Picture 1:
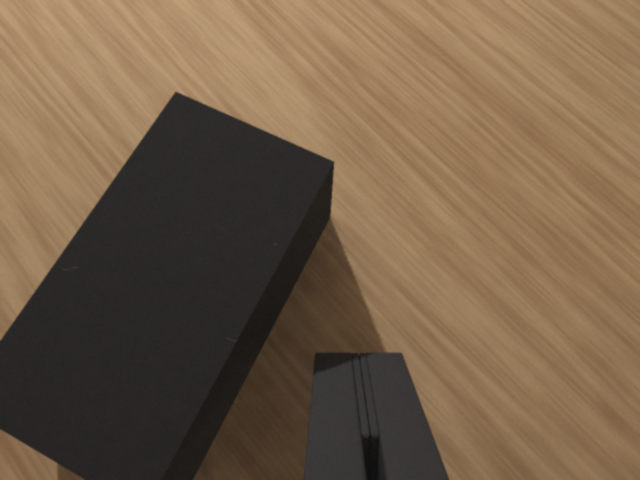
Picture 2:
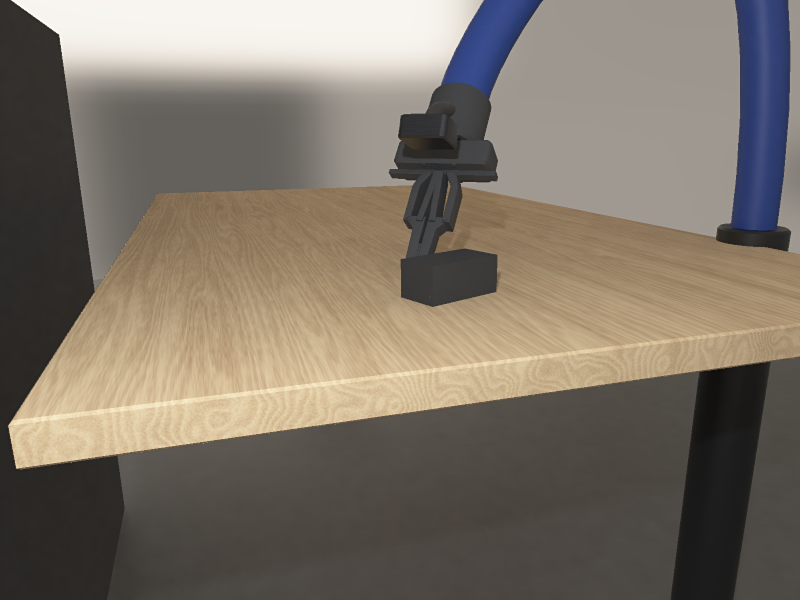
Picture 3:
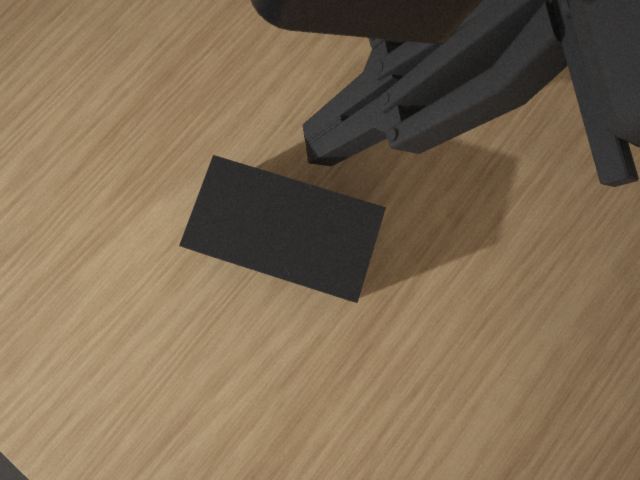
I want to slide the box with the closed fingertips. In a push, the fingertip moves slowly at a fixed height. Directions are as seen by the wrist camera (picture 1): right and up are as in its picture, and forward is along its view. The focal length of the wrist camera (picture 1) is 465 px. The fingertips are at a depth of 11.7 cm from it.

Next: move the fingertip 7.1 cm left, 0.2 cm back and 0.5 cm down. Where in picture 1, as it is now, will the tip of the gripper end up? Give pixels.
(71, 402)

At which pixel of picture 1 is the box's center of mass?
(184, 289)

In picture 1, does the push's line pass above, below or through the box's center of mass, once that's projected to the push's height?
Below it

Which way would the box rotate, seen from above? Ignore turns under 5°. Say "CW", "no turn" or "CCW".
CW

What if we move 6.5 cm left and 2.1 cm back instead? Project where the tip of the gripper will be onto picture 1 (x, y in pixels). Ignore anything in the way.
(50, 410)

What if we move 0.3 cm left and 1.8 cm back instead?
(350, 404)
